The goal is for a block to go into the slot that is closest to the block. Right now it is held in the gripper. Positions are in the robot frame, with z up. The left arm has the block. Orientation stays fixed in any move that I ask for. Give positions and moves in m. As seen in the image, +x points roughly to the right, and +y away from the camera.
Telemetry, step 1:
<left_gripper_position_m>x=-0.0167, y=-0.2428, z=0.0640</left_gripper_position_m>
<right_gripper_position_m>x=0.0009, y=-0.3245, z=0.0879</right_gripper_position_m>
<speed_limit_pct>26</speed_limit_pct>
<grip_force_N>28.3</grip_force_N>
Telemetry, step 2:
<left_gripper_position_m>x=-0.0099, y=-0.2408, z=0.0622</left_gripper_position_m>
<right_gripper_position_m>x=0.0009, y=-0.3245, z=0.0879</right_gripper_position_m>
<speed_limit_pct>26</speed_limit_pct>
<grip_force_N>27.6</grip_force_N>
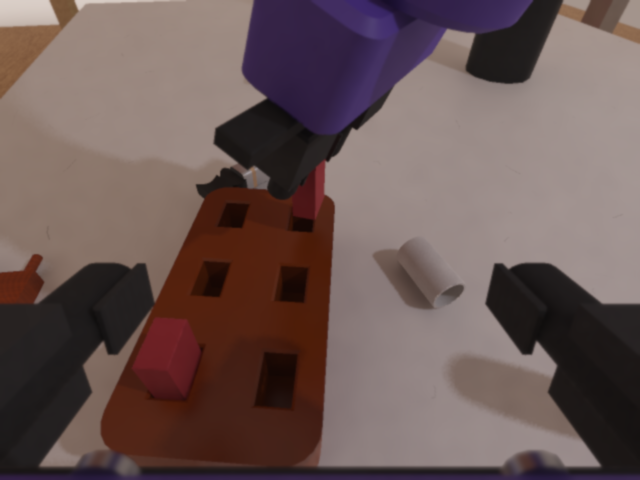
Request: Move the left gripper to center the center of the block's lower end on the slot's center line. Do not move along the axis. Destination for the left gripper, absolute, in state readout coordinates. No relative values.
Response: x=-0.0141, y=-0.2361, z=0.0622
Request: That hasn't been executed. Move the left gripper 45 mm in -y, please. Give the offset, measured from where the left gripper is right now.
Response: x=0.0000, y=-0.0450, z=0.0000
